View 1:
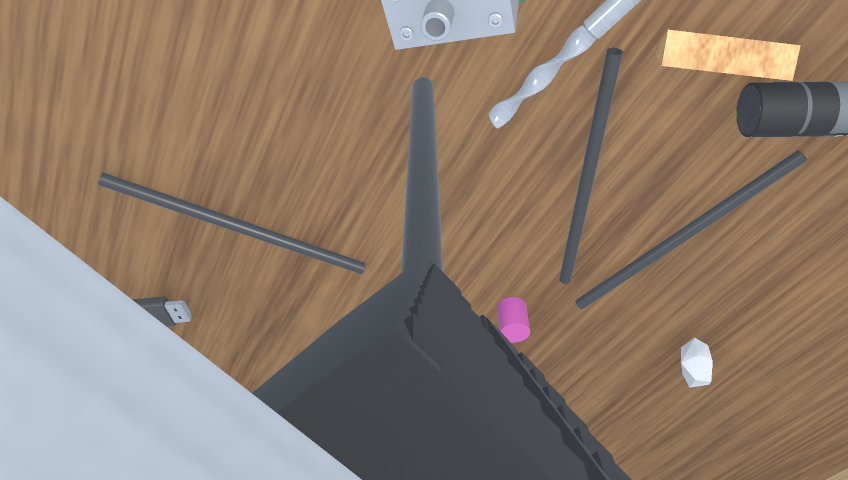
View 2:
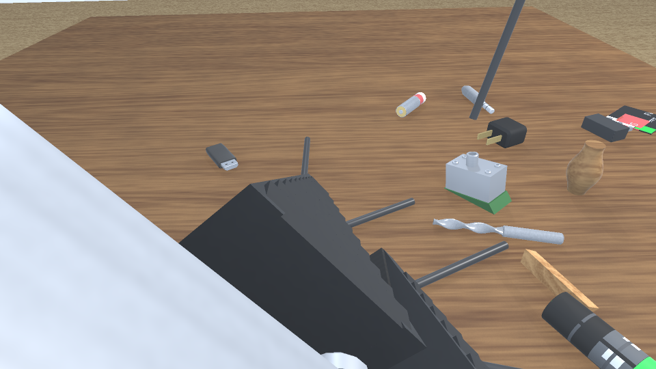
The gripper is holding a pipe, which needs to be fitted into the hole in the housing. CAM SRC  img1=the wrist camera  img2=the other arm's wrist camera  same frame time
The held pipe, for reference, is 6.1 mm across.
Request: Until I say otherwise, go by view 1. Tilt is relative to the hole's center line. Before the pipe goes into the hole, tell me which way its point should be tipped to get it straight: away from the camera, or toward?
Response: Toward
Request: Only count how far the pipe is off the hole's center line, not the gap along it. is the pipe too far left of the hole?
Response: no
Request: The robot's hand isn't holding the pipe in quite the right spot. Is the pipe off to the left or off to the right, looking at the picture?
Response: It's off to the right.
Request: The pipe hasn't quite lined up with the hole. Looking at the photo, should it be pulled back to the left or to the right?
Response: It should be pulled back to the left.
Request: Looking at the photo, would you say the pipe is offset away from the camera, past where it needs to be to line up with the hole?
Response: Yes
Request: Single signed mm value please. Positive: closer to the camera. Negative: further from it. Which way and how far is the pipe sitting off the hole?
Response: -2.0
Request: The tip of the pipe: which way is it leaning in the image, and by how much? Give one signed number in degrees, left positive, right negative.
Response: 4°
